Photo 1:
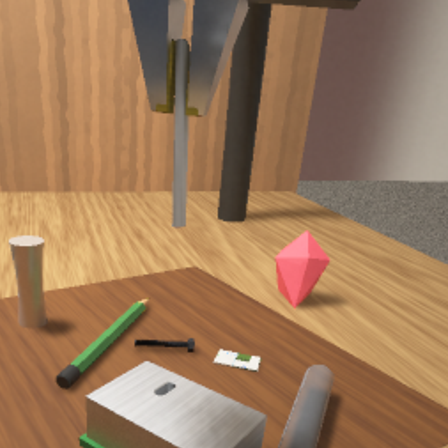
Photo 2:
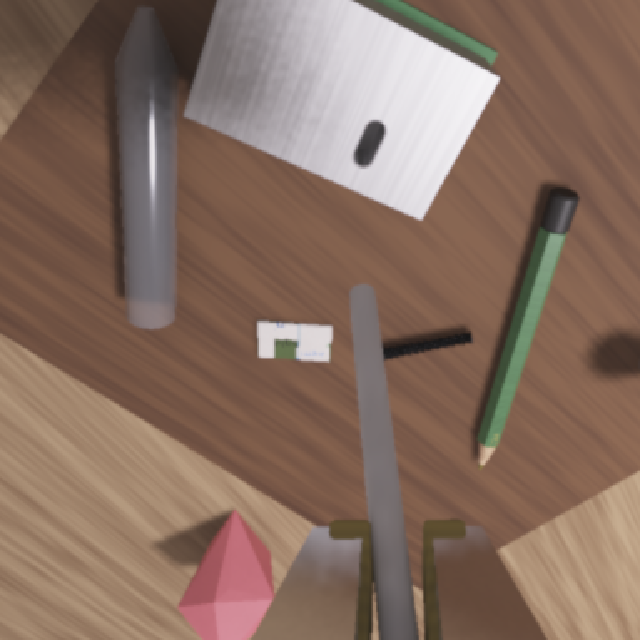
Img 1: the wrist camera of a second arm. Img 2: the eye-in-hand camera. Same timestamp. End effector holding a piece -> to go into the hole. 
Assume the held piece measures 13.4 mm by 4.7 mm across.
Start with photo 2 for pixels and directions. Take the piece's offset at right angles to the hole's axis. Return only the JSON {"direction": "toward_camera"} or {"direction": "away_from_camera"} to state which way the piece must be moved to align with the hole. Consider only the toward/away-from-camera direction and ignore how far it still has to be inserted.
{"direction": "toward_camera"}
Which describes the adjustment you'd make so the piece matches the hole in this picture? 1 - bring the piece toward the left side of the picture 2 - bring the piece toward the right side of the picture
2
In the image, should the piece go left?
No
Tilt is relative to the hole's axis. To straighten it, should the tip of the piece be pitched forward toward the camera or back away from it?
The tip should be pitched back away from the camera.
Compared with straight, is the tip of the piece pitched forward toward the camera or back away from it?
The tip is pitched forward toward the camera.
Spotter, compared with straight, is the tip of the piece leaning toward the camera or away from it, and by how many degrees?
Toward the camera, 12°
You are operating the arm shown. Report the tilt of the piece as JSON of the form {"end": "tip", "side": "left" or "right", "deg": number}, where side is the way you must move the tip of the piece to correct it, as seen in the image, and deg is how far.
{"end": "tip", "side": "right", "deg": 5}
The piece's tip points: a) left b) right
a
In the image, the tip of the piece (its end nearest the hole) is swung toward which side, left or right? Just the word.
left
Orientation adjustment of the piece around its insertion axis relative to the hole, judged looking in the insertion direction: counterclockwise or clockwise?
clockwise
